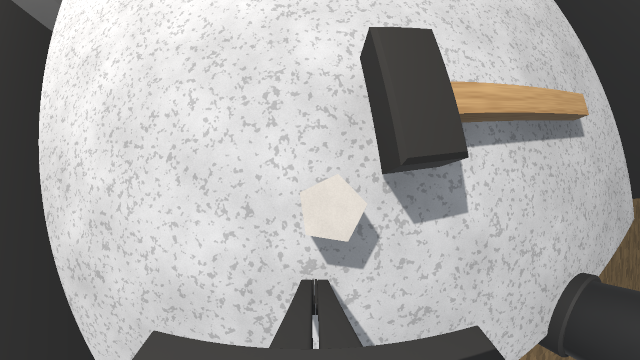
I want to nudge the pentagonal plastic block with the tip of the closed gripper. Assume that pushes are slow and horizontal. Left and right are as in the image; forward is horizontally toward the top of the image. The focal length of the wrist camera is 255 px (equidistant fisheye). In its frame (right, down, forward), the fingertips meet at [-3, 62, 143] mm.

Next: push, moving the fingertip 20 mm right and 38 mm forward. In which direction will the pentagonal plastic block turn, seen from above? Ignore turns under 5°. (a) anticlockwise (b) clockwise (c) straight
a

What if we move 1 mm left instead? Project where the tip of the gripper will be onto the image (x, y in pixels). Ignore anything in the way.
[312, 284]
